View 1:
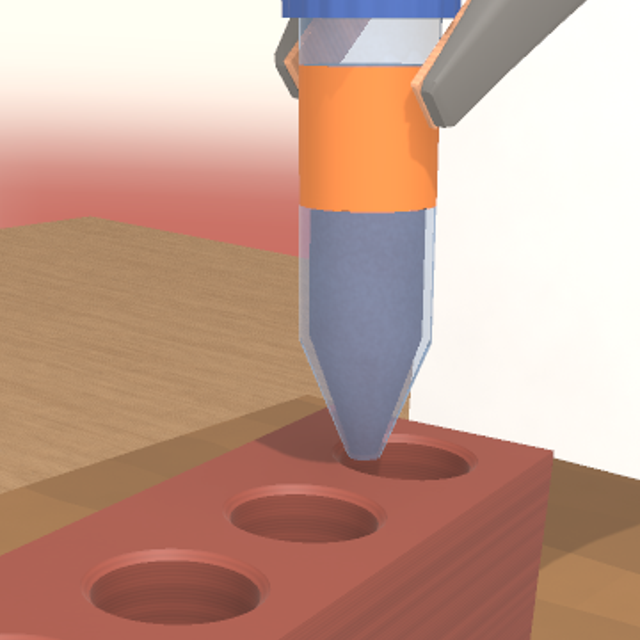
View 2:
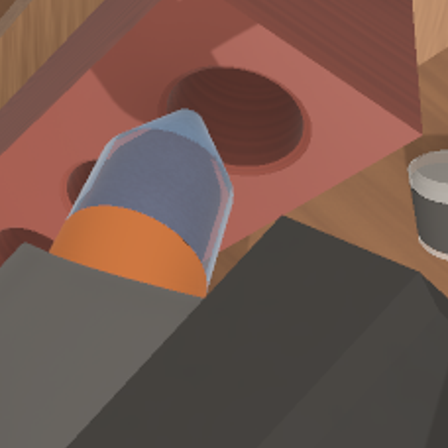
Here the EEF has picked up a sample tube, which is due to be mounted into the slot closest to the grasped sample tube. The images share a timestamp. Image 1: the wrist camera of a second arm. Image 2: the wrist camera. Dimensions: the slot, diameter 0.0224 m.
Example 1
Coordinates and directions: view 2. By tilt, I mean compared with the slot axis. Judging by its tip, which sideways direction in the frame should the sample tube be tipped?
Left
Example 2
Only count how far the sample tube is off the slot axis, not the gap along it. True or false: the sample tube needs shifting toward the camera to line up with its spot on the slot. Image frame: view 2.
True
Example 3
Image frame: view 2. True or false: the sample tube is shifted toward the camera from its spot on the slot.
False
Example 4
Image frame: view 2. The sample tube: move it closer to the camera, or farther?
Closer
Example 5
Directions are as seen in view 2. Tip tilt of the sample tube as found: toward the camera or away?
As found, the tip is tilted 2° away from the camera.
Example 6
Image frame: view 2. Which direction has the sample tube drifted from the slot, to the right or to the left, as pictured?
It has drifted to the left.
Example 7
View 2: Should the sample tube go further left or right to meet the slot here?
right
